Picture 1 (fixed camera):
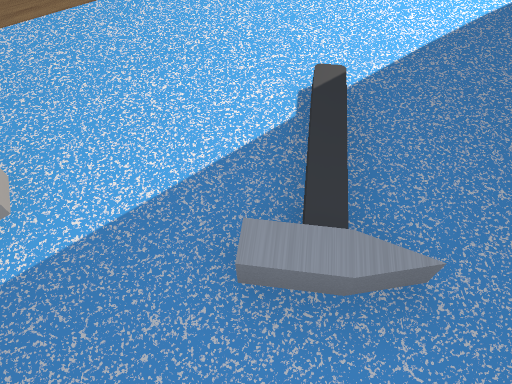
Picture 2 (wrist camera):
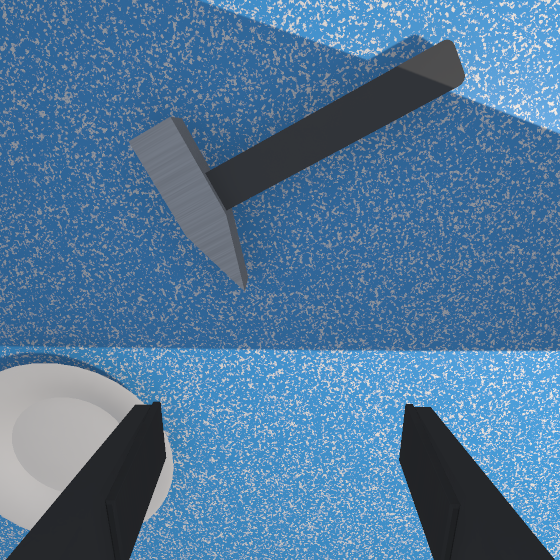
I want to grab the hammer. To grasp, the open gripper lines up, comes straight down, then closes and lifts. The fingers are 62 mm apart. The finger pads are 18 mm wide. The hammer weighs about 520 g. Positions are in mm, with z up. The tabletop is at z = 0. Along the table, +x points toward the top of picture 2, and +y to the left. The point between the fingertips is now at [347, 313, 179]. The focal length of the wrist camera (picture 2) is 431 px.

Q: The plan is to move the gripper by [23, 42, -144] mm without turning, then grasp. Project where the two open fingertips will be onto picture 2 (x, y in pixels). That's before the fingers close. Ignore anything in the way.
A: [152, 227] and [263, 227]

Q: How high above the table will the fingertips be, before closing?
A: 35 mm

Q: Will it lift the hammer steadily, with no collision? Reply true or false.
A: false
